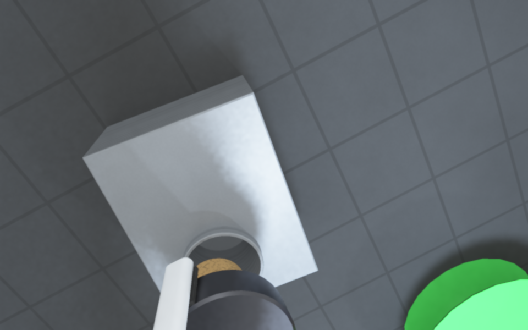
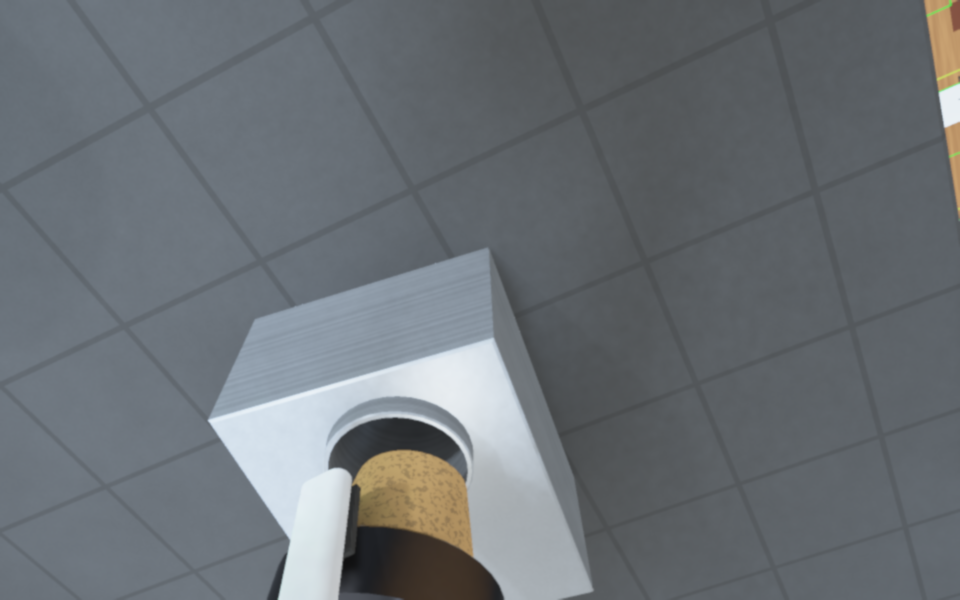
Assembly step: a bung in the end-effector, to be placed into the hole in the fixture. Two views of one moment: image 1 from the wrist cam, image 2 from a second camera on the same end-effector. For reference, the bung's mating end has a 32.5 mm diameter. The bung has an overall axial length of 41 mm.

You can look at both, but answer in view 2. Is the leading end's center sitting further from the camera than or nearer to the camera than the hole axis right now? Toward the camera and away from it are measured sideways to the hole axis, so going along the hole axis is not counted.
nearer
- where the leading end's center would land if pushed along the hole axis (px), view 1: x=214, y=274
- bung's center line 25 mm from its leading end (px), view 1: x=224, y=322
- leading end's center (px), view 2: x=412, y=488
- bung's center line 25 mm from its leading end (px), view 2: x=392, y=588
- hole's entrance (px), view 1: x=223, y=268
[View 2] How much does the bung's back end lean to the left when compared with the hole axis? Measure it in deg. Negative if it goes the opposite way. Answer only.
5
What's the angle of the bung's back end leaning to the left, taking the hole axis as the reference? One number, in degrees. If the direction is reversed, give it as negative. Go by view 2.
5
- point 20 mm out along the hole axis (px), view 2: x=390, y=537
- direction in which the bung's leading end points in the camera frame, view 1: [-0.24, -0.26, 0.94]
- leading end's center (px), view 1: x=215, y=285
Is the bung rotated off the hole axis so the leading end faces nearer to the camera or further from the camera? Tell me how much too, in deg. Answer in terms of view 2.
nearer, 6 deg
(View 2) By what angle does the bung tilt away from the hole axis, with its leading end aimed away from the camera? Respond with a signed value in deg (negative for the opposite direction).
-6
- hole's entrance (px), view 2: x=398, y=471
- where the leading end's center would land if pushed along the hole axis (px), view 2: x=414, y=464
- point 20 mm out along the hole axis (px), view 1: x=226, y=299
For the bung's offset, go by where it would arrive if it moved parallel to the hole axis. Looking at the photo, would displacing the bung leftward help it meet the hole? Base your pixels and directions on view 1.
No
